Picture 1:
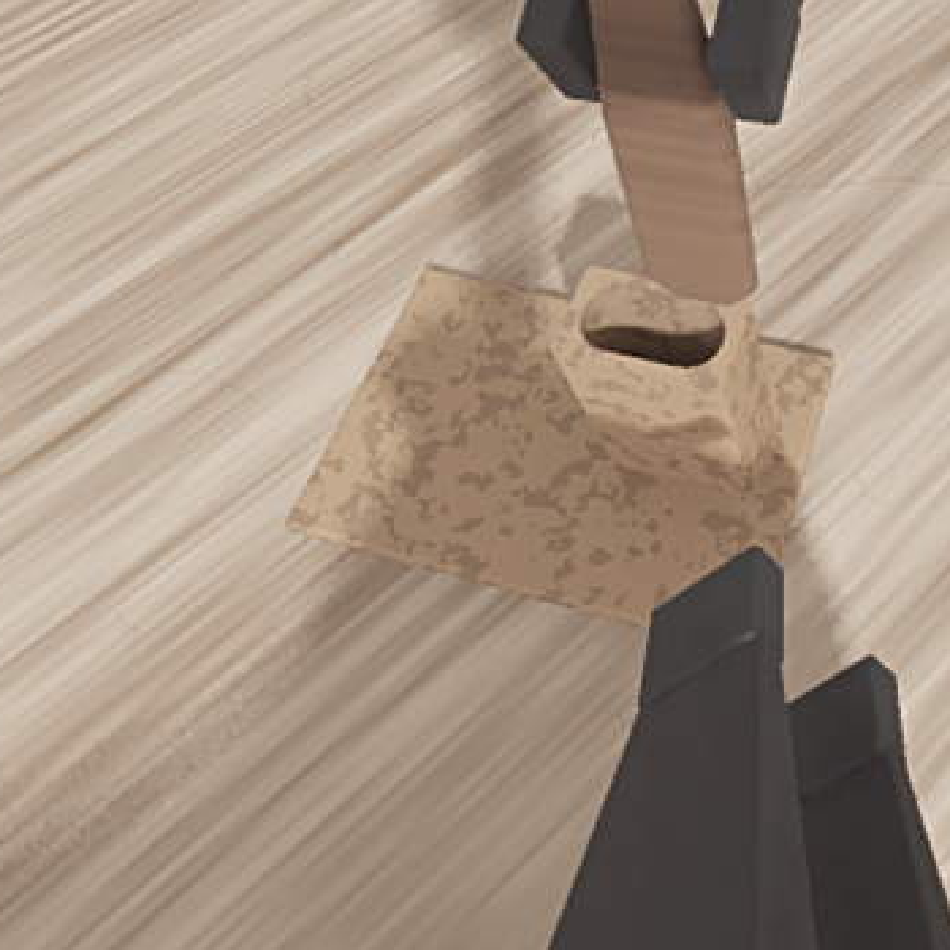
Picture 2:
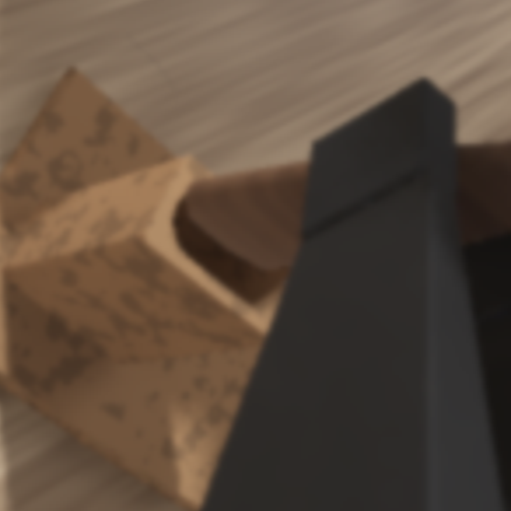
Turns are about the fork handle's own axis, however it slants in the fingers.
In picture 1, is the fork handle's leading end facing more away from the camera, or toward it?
Away
